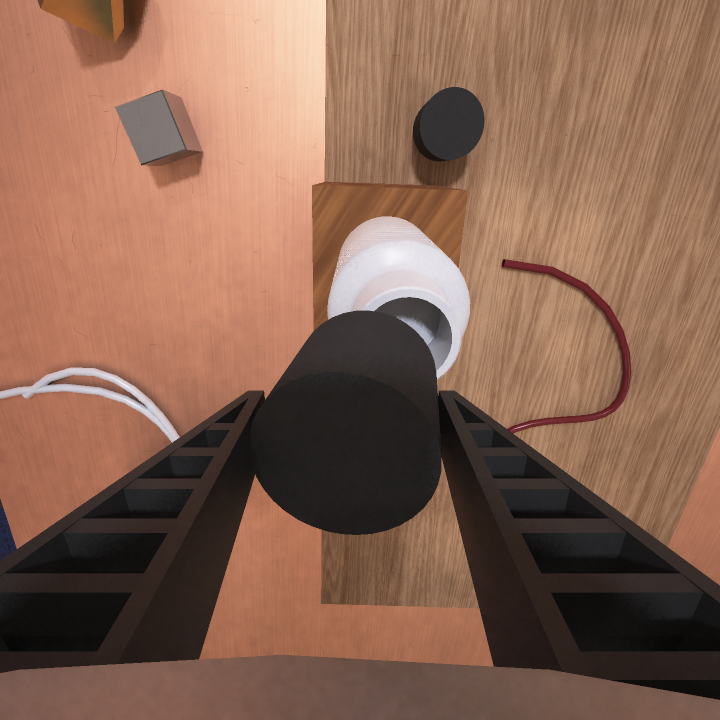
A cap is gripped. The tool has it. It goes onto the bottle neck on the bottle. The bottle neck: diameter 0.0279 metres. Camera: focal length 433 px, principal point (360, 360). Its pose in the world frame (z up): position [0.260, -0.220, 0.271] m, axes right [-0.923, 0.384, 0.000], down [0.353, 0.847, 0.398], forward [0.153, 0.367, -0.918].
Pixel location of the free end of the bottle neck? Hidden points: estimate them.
(406, 341)
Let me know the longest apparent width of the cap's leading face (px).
138 px
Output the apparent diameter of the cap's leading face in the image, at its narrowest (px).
123 px
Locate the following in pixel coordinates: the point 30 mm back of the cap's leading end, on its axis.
(344, 455)
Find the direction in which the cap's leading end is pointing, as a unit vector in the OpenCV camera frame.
[0.13, -0.39, 0.91]
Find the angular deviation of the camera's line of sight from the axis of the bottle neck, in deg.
22 degrees
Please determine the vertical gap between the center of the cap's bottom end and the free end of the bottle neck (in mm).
12.6 mm
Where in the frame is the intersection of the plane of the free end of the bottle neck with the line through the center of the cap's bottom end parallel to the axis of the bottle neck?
(365, 355)
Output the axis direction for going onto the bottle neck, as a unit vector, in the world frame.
[0.00, 0.00, -1.00]
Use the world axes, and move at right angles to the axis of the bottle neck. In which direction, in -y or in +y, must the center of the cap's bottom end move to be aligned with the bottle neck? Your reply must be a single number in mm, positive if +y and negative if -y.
0.5
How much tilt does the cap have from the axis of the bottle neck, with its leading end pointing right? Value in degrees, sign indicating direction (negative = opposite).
8
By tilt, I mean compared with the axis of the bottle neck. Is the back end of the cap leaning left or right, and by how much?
Left, 8°
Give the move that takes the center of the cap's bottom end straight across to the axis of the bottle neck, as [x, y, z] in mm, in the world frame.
[-10.9, 0.5, 0.0]
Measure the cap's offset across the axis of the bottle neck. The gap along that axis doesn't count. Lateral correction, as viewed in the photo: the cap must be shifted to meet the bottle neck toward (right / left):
Right
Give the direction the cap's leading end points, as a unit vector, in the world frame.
[-0.12, 0.05, -0.99]
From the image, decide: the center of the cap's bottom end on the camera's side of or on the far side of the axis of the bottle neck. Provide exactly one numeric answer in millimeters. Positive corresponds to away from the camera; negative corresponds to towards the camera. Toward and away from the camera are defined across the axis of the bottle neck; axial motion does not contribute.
2.0
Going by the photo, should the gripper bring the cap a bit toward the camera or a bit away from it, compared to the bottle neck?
A bit toward the camera, 2.0 mm.
